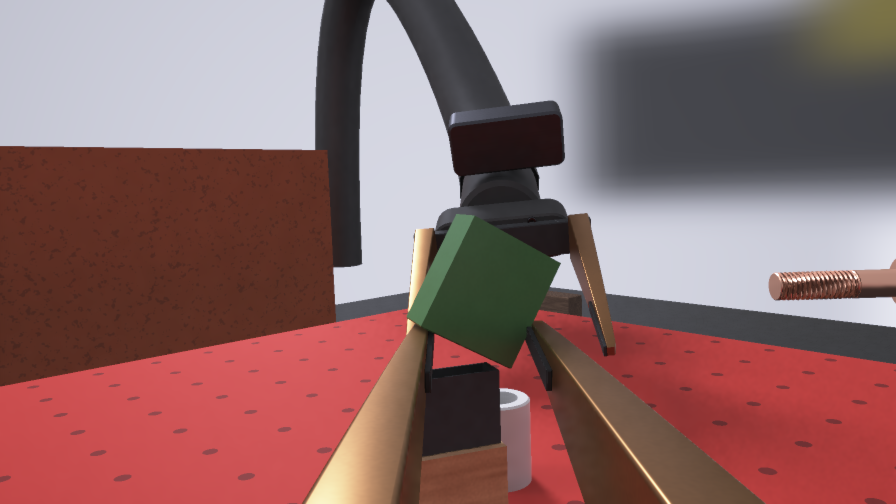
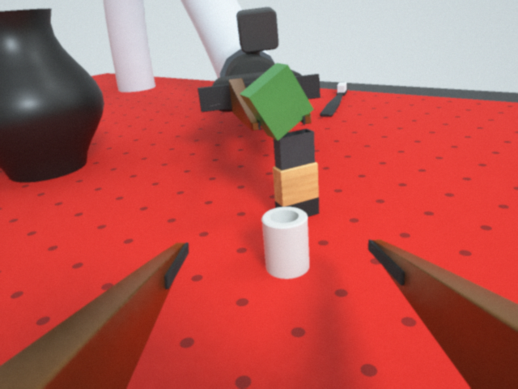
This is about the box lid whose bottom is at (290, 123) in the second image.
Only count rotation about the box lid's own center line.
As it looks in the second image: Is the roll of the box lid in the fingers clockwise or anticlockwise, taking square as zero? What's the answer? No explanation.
Anticlockwise

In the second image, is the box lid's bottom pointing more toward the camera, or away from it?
Away

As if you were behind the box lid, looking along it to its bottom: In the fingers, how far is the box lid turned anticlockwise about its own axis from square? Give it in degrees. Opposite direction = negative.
22
